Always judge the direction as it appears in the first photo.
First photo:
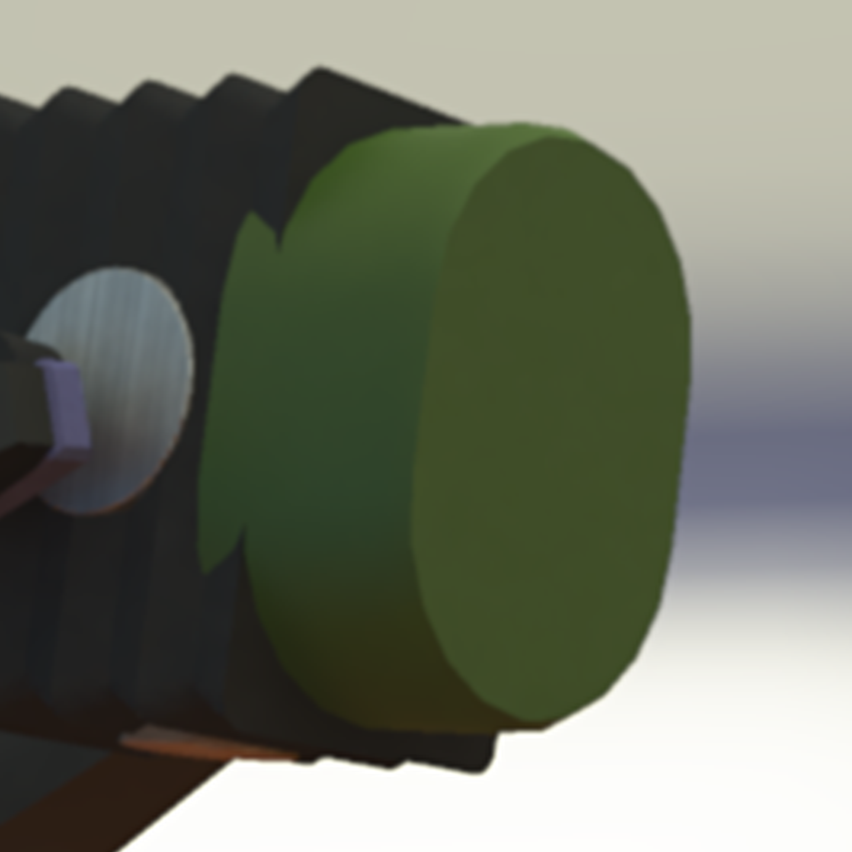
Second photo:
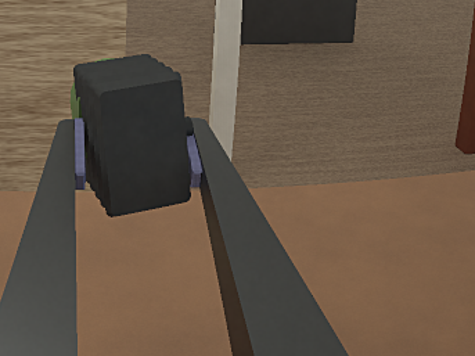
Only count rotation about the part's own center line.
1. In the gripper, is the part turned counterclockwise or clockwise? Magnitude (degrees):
clockwise, 7°
